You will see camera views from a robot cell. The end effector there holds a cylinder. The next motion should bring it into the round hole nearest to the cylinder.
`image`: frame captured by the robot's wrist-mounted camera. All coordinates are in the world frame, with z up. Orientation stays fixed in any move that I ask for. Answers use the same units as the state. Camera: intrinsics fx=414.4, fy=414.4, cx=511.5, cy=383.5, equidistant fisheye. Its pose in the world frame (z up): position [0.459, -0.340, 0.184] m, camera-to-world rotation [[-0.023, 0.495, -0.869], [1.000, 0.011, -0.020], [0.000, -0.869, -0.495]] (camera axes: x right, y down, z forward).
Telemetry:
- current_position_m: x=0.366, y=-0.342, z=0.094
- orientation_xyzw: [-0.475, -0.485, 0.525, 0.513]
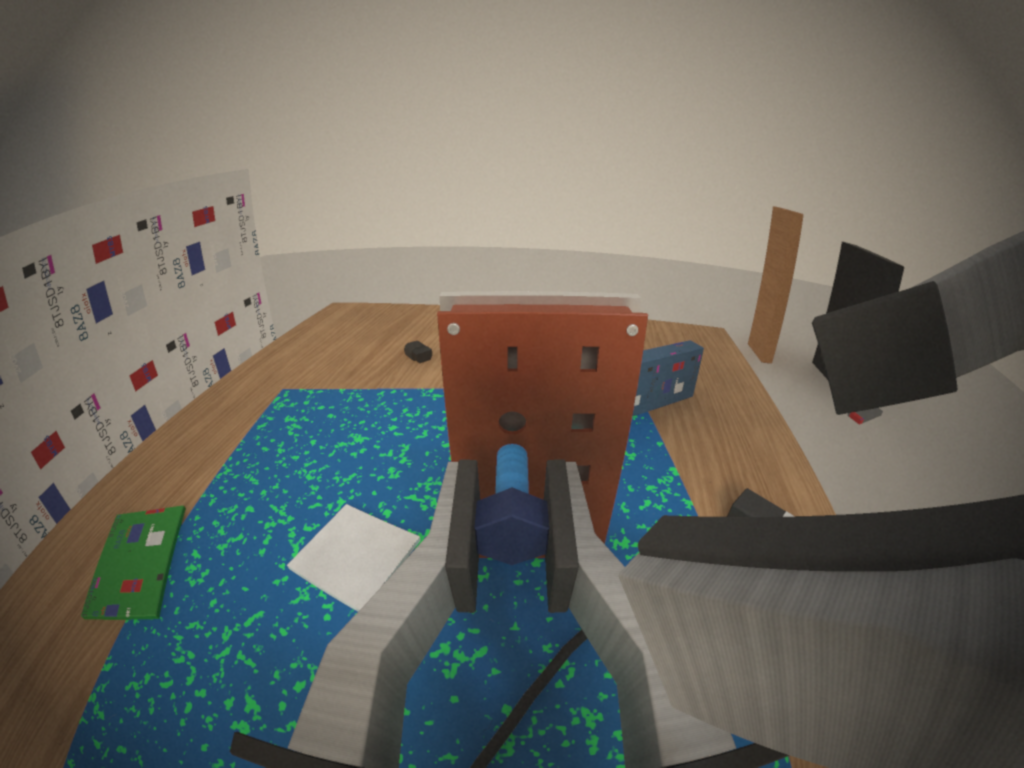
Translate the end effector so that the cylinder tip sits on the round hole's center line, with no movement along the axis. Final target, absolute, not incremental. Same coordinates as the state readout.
x=0.366, y=-0.342, z=0.094
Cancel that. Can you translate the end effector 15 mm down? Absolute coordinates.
x=0.366, y=-0.342, z=0.079
